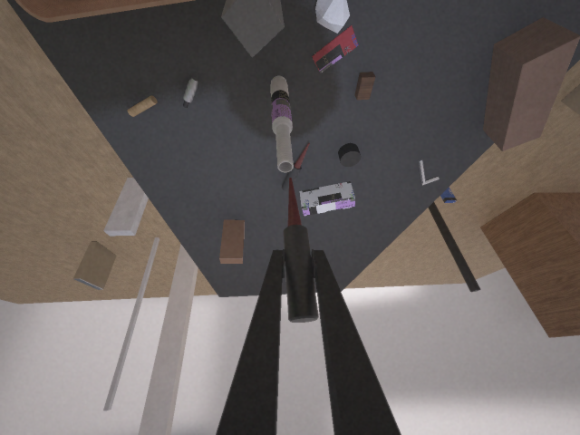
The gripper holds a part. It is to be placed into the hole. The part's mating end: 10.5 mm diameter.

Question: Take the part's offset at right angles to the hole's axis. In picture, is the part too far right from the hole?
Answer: Yes

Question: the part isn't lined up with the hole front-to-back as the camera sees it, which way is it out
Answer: forward, toward the camera
